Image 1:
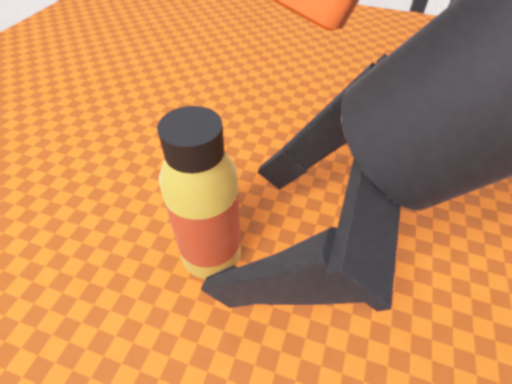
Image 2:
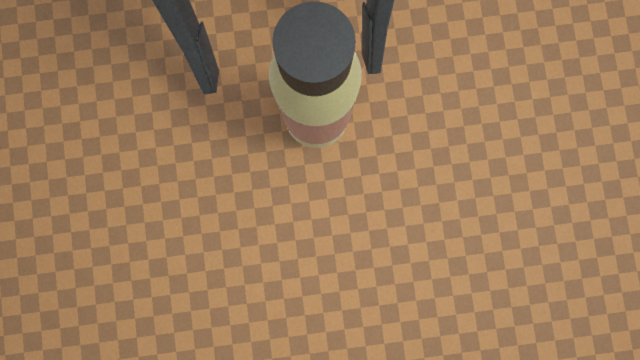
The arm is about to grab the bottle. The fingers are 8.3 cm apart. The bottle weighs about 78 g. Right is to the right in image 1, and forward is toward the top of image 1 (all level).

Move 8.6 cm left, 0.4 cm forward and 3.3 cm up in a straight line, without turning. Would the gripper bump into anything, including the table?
No
